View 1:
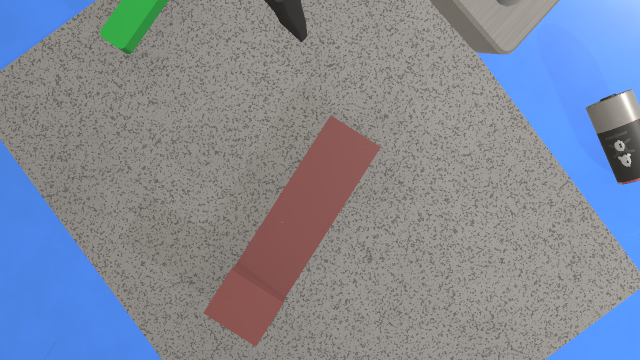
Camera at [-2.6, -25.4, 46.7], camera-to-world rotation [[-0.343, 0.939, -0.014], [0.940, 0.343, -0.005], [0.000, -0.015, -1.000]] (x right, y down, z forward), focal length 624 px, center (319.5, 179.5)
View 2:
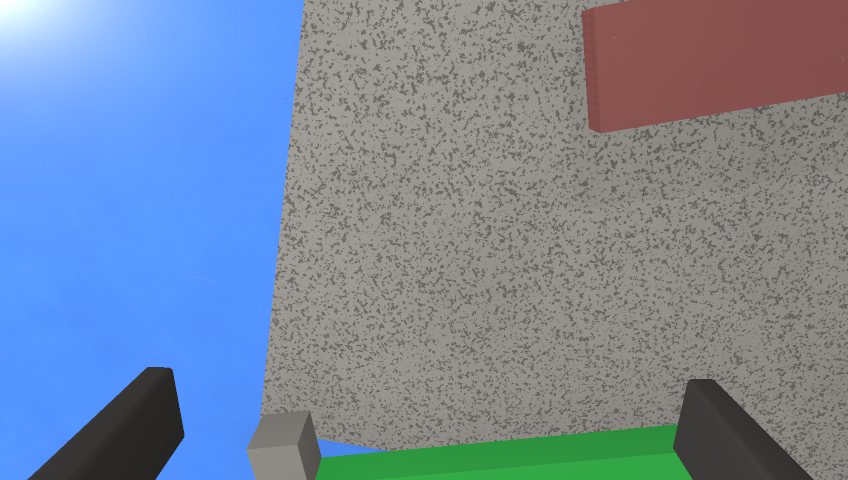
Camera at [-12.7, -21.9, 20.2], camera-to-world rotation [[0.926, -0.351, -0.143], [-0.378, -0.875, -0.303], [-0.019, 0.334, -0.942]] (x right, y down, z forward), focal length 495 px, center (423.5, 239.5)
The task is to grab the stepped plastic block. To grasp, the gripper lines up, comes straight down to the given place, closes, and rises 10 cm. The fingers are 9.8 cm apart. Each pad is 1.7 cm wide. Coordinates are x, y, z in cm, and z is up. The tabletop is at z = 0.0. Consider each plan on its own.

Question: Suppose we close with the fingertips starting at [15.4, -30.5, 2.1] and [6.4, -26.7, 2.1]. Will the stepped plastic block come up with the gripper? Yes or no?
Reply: No

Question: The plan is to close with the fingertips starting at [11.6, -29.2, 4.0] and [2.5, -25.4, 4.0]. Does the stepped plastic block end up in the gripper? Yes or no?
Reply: No

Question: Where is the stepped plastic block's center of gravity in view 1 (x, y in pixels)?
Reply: [284, 243]
